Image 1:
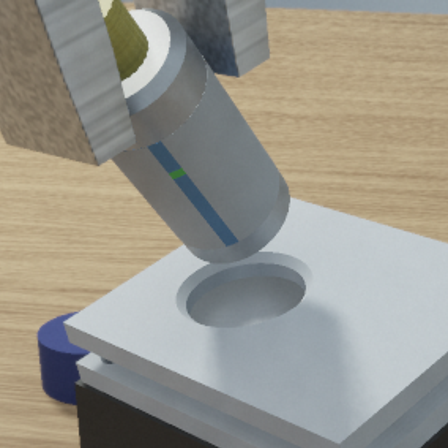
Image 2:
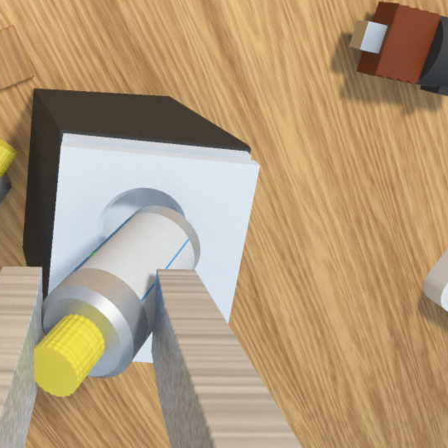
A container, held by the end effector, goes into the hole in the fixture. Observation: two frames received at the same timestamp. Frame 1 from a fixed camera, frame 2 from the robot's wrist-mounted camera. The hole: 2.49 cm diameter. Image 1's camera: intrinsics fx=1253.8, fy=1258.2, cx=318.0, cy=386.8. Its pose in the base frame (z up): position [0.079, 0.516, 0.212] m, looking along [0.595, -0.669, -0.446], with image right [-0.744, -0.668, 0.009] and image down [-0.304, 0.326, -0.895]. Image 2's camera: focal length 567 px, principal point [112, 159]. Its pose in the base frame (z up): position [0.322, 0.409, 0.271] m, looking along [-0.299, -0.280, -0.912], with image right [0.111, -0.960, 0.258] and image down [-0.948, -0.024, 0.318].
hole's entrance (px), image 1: [244, 288]
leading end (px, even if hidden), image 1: [239, 217]
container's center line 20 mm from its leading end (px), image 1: [195, 159]
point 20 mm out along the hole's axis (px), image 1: [225, 200]
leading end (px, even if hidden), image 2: [163, 240]
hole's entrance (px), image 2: [142, 229]
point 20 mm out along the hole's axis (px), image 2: [148, 259]
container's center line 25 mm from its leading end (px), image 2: [128, 282]
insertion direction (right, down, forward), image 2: [-0.03, -0.30, 0.95]
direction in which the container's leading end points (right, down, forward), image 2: [0.44, -0.31, 0.84]
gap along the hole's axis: 13.0 mm
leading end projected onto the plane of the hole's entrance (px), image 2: [159, 222]
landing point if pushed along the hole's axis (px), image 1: [250, 272]

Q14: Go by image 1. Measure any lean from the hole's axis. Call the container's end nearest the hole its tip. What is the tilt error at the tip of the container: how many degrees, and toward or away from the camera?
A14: 22.9° away from the camera

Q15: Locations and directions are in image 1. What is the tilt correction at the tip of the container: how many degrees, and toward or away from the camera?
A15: 22.9° toward the camera

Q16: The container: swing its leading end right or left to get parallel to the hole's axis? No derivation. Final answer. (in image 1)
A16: left

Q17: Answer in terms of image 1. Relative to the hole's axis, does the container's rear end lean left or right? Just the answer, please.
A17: left

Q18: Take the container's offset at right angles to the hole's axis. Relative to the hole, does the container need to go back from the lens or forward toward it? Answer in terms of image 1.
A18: Forward toward the lens, 5.5 mm.

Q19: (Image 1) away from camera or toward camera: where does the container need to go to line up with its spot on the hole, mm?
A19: toward camera, 5.5 mm

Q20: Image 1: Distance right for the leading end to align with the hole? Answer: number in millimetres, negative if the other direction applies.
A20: -1.8

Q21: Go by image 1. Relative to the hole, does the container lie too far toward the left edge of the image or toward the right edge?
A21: It lies too far toward the right edge.
